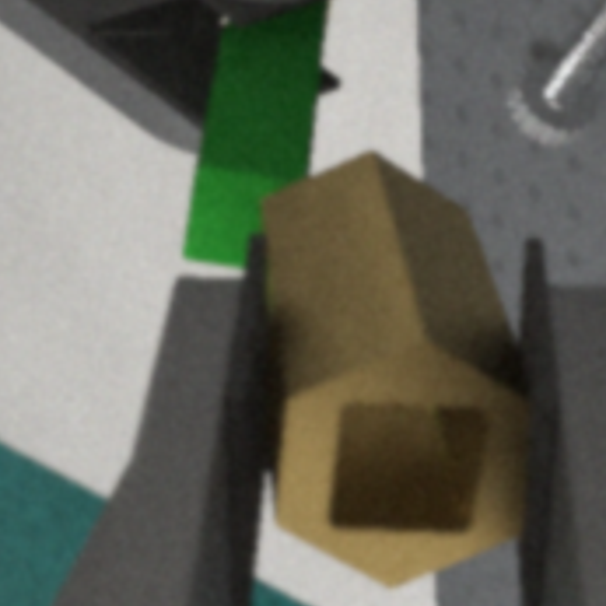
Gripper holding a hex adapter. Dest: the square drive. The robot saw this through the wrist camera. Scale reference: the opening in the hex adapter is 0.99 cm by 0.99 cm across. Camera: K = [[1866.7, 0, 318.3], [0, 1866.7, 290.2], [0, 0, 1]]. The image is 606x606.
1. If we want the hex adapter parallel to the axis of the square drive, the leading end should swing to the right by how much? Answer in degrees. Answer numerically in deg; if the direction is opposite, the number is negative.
6.8
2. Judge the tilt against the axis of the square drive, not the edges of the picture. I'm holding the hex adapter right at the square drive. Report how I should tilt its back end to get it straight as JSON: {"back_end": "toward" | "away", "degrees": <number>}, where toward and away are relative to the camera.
{"back_end": "away", "degrees": 8.8}
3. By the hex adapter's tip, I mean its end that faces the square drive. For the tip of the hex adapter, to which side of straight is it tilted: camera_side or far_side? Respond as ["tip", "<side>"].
["tip", "far_side"]
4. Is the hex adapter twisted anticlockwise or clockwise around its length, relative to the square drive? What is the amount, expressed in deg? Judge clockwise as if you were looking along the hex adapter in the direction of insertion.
Anticlockwise, 3.6 degrees
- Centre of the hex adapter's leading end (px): (358, 257)
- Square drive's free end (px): (244, 222)
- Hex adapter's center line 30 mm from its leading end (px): (403, 449)
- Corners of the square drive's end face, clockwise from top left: (194, 164), (309, 183), (292, 278), (180, 259)
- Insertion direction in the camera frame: [0.05, -0.57, 0.82]
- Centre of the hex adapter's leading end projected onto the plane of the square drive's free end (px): (359, 234)
